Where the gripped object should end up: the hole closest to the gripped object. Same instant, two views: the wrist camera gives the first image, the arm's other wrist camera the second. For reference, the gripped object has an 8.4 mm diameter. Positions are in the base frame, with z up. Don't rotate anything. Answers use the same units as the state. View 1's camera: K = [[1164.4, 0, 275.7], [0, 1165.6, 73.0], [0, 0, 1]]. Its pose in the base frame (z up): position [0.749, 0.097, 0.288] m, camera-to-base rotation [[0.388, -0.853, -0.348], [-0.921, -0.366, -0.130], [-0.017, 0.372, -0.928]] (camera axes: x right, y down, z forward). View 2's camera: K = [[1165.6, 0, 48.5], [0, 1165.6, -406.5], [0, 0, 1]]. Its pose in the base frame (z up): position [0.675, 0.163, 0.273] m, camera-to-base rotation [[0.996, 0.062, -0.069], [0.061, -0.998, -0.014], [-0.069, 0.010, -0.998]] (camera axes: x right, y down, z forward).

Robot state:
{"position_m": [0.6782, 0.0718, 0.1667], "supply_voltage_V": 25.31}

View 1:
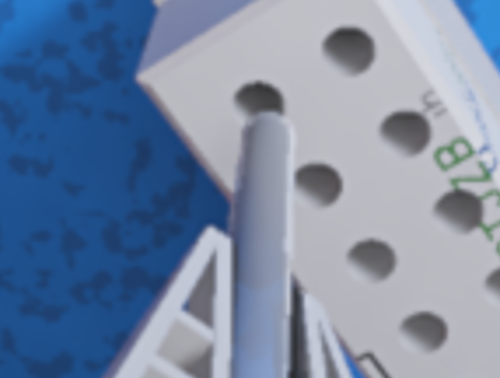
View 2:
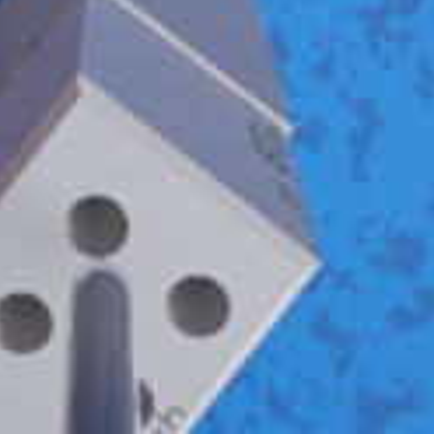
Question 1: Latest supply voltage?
25.31 V
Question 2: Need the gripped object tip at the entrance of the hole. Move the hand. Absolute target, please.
[0.6770, 0.0734, 0.1548]
